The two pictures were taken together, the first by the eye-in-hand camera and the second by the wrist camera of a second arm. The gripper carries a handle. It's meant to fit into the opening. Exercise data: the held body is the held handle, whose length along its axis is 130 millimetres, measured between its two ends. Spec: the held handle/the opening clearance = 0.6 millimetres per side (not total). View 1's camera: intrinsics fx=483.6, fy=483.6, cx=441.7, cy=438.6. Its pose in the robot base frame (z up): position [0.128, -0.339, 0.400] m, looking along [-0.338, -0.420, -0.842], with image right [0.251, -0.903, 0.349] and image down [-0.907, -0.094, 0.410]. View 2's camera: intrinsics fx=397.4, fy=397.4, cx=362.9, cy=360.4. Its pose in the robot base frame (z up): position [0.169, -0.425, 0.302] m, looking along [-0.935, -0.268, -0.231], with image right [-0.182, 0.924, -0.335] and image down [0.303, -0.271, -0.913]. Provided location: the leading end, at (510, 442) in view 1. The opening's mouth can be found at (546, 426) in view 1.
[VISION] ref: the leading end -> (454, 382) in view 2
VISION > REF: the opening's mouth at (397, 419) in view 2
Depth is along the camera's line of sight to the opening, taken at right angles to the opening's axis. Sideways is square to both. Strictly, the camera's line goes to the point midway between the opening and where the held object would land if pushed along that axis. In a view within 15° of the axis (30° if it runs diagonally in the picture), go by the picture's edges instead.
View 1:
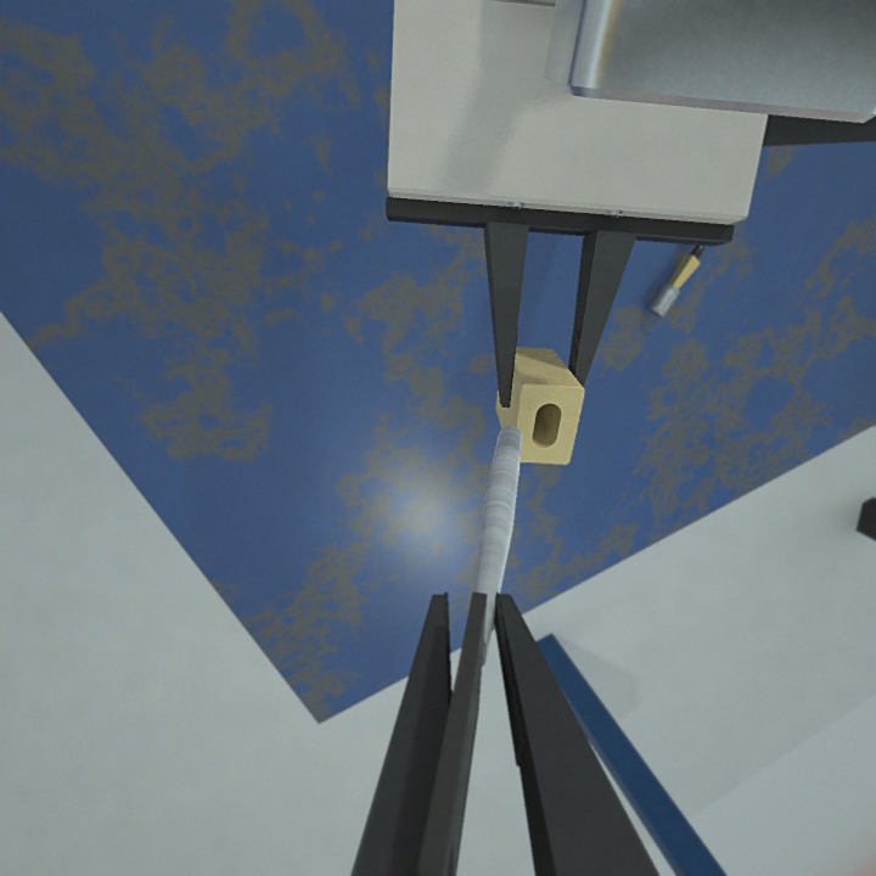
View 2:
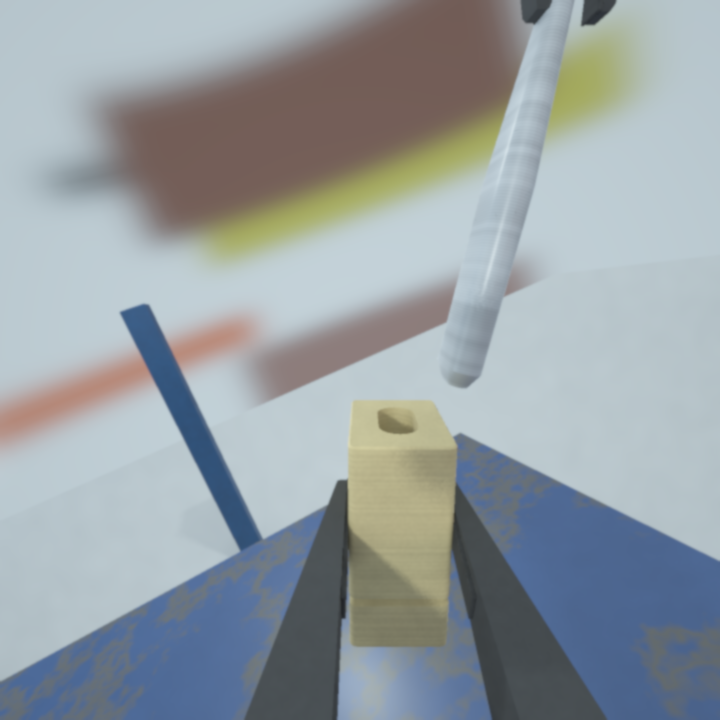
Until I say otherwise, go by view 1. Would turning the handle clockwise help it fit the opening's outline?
Yes.
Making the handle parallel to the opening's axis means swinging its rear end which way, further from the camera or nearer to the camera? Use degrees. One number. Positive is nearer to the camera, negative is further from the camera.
-5.5
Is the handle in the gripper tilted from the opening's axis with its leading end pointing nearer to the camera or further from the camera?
Further
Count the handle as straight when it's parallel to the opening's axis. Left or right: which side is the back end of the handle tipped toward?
Left
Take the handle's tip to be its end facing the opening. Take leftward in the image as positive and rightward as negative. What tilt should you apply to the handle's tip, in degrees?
10.6°
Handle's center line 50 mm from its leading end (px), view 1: (496, 526)
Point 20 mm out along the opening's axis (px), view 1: (559, 451)
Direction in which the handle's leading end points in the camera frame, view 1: [0.19, -0.42, 0.89]
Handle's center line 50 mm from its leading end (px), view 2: (513, 163)
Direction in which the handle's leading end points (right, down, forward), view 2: [-0.21, 0.96, 0.21]
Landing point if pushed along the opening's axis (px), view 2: (452, 414)
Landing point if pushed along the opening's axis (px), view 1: (507, 432)
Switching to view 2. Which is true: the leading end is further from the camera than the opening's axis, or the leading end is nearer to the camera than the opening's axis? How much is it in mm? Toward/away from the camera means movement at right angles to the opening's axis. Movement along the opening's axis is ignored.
Further, 5.7 mm
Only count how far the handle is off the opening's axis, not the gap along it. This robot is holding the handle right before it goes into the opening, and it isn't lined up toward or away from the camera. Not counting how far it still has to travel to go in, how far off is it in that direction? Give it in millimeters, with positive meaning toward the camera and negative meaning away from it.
-5.7 mm
